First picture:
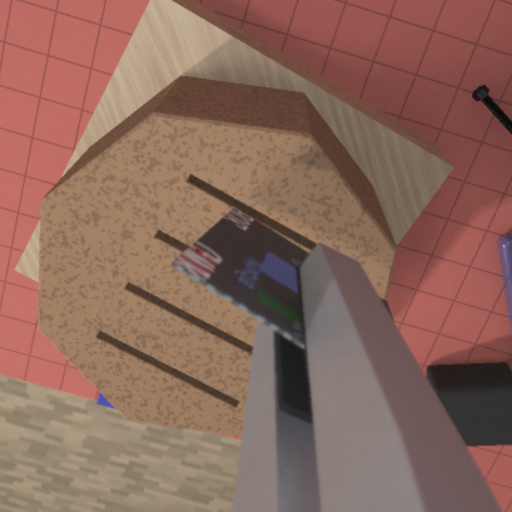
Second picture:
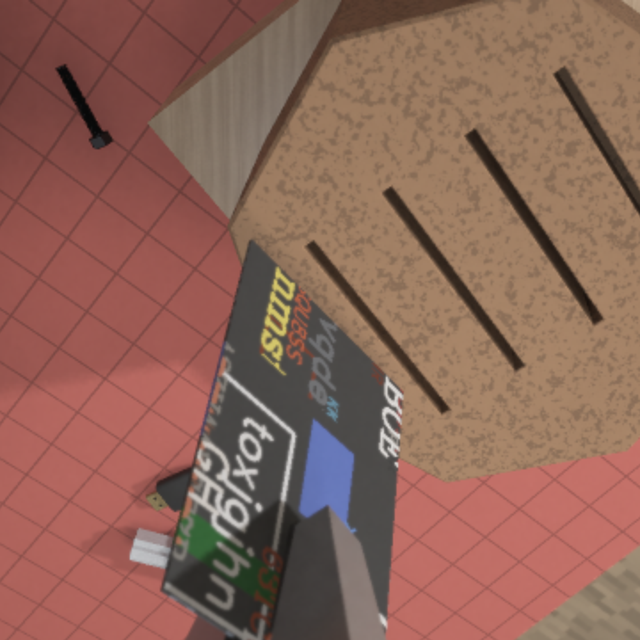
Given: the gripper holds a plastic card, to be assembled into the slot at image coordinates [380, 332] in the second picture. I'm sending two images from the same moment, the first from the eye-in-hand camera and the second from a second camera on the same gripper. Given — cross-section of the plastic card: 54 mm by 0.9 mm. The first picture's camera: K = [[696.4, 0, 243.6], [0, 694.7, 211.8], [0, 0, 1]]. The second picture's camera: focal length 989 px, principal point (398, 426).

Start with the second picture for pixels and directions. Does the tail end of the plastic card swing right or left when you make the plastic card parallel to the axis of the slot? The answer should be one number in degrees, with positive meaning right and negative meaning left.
0
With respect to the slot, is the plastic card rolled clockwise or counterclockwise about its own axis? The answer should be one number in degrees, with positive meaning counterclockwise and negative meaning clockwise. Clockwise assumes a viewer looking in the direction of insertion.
0
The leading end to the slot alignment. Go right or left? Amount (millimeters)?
Right, 11.6 mm
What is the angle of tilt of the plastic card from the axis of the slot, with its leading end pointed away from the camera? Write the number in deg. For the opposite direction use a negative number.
-15
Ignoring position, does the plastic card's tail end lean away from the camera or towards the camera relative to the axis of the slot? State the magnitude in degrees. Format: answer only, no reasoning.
Away, 15°
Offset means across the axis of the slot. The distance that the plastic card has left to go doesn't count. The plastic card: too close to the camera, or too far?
Too close
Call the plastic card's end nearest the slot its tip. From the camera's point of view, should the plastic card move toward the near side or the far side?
Toward the far side.
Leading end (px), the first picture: (310, 255)
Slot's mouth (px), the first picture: (265, 220)
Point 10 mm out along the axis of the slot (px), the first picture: (265, 232)
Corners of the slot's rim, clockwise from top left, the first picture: (190, 174), (342, 257), (337, 264), (186, 181)
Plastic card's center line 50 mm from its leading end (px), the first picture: (304, 294)
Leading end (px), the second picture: (331, 320)
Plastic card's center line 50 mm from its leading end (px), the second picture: (305, 496)
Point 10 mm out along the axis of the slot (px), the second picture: (378, 352)
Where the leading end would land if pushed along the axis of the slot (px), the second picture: (336, 292)
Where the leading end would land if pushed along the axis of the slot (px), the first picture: (308, 236)
